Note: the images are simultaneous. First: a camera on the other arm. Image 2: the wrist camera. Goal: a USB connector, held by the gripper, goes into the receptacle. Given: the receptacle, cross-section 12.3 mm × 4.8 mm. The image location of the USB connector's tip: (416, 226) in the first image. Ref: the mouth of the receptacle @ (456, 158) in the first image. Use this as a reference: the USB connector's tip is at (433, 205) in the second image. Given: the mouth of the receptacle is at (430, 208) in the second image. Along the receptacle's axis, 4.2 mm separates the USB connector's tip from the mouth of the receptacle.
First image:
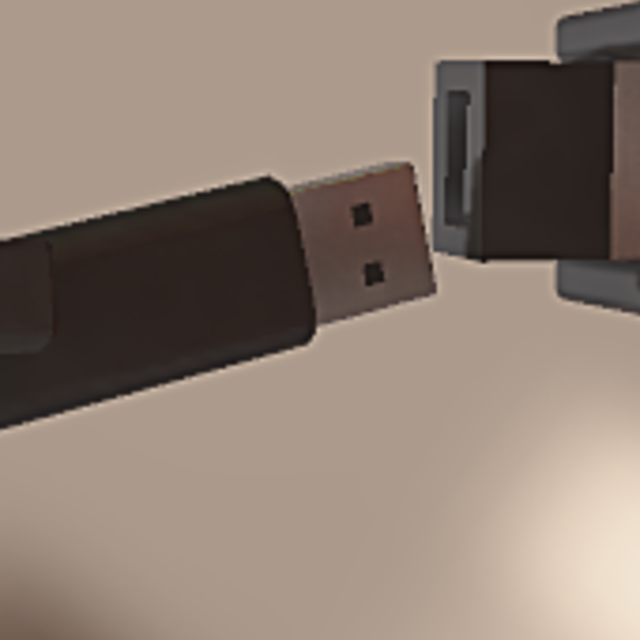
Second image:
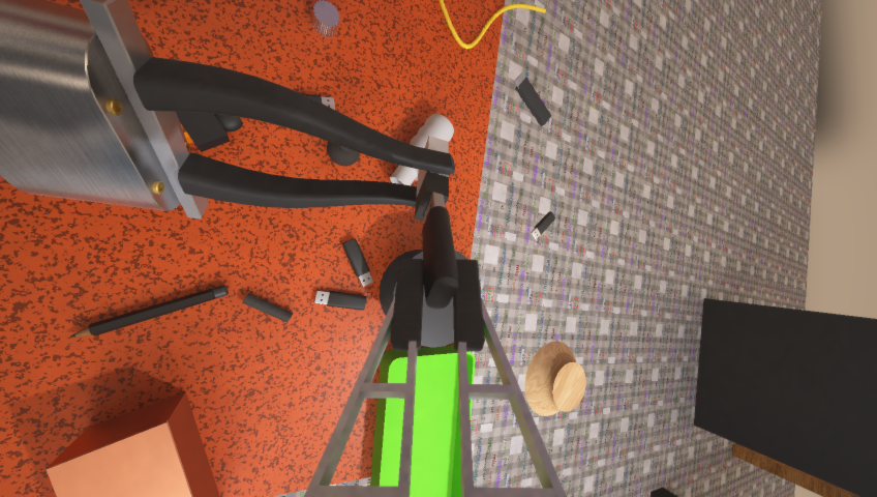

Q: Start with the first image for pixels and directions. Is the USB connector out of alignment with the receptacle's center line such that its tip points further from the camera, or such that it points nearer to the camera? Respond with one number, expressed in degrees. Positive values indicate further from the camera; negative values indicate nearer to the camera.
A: -1
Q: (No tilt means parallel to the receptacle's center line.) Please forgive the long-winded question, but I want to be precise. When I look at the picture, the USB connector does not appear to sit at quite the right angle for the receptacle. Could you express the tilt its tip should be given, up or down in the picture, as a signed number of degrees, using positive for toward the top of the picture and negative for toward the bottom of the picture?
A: -12°
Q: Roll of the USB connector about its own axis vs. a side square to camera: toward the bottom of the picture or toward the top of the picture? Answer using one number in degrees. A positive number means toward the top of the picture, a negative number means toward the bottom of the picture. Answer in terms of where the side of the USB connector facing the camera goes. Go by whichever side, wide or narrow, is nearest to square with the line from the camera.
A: -11
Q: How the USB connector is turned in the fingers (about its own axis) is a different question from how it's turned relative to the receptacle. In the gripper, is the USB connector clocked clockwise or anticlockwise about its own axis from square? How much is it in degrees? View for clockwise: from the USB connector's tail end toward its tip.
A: clockwise, 18°
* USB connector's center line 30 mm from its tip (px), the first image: (94, 310)
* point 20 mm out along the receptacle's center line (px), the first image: (246, 159)
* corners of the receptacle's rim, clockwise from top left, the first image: (446, 90), (469, 91), (467, 229), (444, 224)
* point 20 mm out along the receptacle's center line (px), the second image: (429, 243)
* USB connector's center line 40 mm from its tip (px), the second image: (439, 272)
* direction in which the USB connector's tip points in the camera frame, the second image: [-0.06, -0.64, 0.77]
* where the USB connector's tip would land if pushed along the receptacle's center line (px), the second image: (433, 198)
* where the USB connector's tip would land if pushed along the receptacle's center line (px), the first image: (459, 225)
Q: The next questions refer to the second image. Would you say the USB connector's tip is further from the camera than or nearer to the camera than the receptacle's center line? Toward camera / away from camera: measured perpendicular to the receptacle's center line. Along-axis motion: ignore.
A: nearer
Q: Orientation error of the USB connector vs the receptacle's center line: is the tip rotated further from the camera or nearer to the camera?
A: further
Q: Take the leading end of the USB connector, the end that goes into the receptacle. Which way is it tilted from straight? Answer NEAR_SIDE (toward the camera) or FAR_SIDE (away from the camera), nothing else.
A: FAR_SIDE
